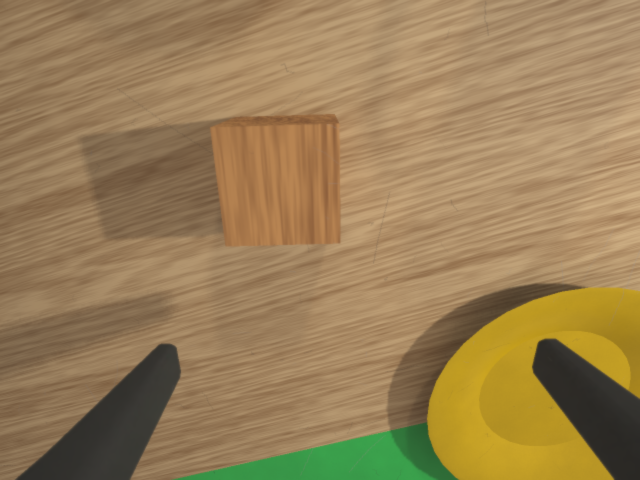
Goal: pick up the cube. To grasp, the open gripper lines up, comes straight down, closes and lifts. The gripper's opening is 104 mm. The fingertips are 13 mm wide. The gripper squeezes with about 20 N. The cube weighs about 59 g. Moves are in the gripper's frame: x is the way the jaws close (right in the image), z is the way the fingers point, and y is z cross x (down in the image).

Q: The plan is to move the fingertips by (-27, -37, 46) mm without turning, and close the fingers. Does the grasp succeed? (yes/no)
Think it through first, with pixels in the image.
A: Open fingertips: (131, 194) and (414, 190)
Their height above the table: 50 mm
Way in: clear.
Between the pads: nothing. They close 4 mm short of it.
Answer: no

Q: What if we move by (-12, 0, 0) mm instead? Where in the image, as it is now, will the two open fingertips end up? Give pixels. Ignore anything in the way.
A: (138, 360) and (494, 355)

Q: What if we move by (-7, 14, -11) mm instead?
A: (148, 427) and (520, 422)
